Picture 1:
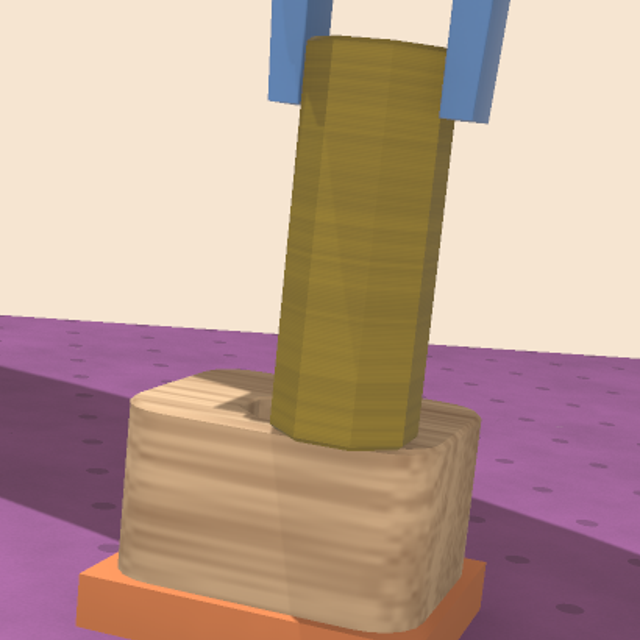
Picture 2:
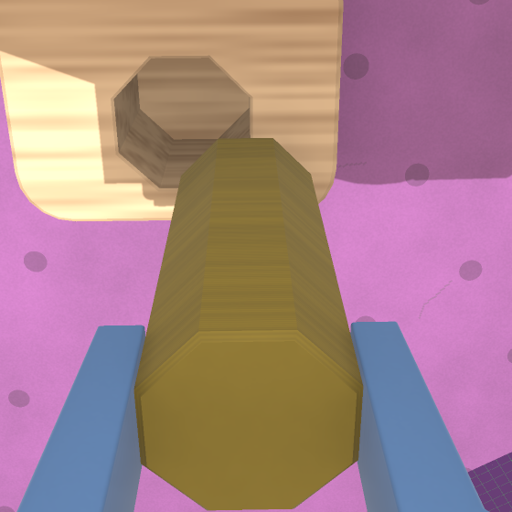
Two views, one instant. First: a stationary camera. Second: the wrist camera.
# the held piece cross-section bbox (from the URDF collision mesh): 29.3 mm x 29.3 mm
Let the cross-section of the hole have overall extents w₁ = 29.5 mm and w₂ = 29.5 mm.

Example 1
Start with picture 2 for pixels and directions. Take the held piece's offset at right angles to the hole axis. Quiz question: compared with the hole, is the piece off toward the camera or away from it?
Away from it
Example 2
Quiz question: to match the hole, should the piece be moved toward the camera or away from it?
Toward it
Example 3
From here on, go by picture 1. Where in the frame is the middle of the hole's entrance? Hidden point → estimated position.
[310, 411]
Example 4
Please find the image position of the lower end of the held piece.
[343, 434]
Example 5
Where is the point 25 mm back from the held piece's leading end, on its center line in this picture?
[355, 318]
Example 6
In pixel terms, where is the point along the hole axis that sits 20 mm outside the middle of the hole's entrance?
[319, 324]
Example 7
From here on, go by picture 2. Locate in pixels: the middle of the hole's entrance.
[183, 126]
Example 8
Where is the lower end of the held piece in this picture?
[246, 198]
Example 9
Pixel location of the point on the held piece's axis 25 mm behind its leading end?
[246, 245]
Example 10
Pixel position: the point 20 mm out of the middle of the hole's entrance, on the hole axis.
[175, 155]
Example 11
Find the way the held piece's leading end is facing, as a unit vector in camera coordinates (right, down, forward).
[-0.02, -0.42, 0.91]
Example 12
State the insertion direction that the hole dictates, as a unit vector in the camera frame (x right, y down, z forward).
[-0.02, -0.42, 0.91]
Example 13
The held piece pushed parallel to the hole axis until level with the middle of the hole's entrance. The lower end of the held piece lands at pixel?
[246, 198]
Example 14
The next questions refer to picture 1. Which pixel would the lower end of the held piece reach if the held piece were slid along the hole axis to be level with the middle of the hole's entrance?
[343, 434]
